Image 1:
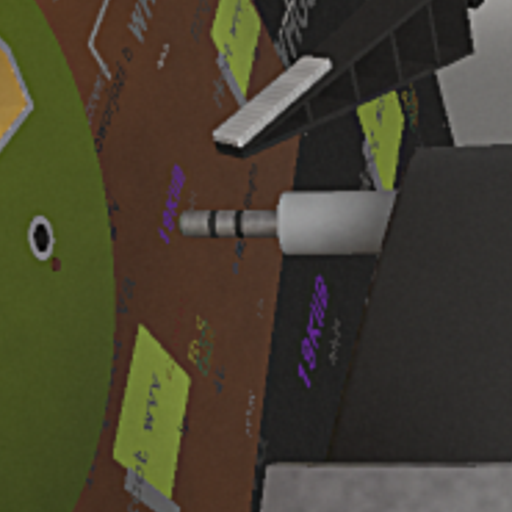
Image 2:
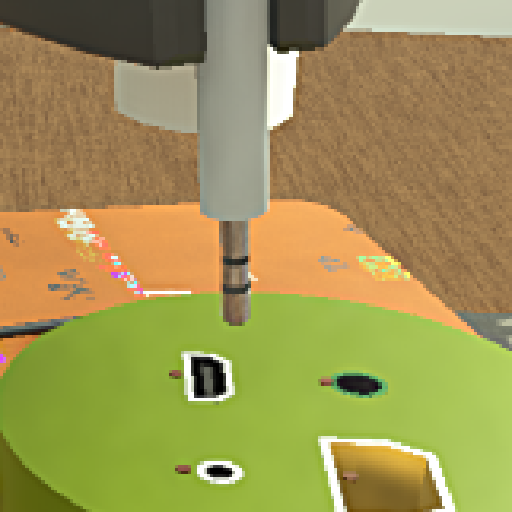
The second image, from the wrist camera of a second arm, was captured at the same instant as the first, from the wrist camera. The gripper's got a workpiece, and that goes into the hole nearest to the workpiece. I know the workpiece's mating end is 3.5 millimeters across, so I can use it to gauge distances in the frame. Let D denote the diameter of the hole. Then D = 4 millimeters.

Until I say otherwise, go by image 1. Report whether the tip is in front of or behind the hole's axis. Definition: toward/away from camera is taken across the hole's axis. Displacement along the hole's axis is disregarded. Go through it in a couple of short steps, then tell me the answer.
Image 1: tip at x=181, y=223, hole at x=41, y=237
Image 2: tip at x=236, y=321, hole at x=219, y=472
Let g be the gap along the axis, d the offset away from image 1's camera, and s the offset downward in image 1
s ≈ -0.8 mm
In image 1 it looks 18.5 mm out along the axis: 0.83 g + 0.55 d = 18.5
In image 2 it looks 18.3 mm out along the axis: 0.88 g - 0.4 d + 0.24 s = 18.3
Solving: g = 21.5 mm, d = 1.1 mm
So: behind
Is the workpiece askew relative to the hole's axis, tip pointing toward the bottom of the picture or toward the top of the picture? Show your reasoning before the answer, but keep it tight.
Tip at x=181, y=223
20 mm back along its center line: x=331, y=222
If it were straight, that would be at x=327, y=211
The difference has a component of 11.7 px toward the bottom of the picture
At about 7.97 px/mm, that's 11.7 / 7.97 = 1.5 mm
Its rear end leans asin(1.5 / 20) = 4° that way, so its tip points toward the top of the picture
So: up
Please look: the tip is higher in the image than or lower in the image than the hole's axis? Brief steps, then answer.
Tip at x=181, y=223, hole at x=41, y=237
Gap along the axis ≈ 21.5 mm
Pushed straight in, it lands at x=44, y=231
Its miss has a component of 5.7 px toward the top of the picture
Scale that way ≈ 7.26 px/mm
Offset = 5.7 / 7.26 = 0.8 mm
So: higher
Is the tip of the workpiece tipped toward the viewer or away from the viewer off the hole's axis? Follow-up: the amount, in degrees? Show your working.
Tip at x=181, y=223
20 mm back along its center line: x=331, y=222
If it were straight, that would be at x=327, y=211
The difference has a component of 4.5 px away from the viewer
At about 2.38 px/mm, that's 4.5 / 2.38 = 1.9 mm
Its rear end leans asin(1.9 / 20) = 5° that way, so its tip points toward the viewer
So: 5° toward
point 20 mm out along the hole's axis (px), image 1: x=168, y=230
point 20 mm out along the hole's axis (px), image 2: x=234, y=328
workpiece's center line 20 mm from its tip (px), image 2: x=233, y=156
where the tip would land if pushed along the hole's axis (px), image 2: x=220, y=477
